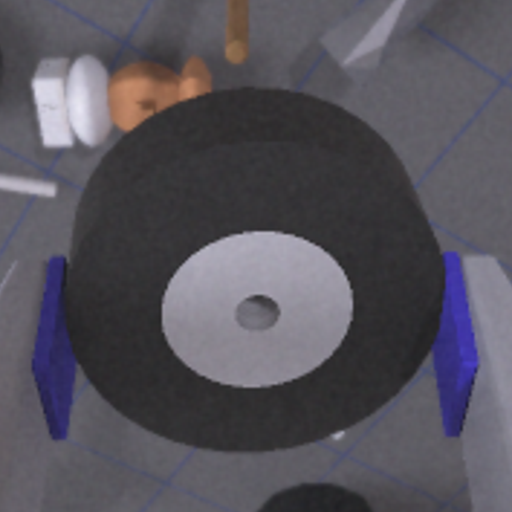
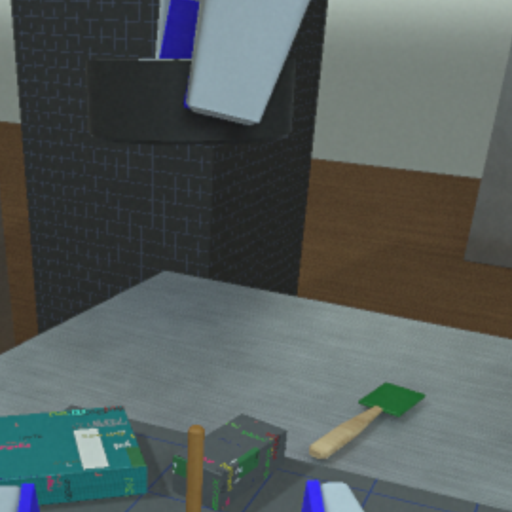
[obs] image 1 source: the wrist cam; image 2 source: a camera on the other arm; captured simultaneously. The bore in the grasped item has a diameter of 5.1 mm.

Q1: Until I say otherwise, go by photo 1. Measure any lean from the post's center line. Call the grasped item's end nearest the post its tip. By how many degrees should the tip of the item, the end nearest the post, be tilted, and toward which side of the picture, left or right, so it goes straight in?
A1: 4° to the right
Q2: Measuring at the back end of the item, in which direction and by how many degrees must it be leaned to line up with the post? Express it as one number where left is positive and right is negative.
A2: +4°
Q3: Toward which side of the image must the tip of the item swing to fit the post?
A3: Right
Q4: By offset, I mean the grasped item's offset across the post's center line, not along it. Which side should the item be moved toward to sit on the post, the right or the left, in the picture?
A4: left
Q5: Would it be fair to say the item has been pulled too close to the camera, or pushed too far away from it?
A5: pulled
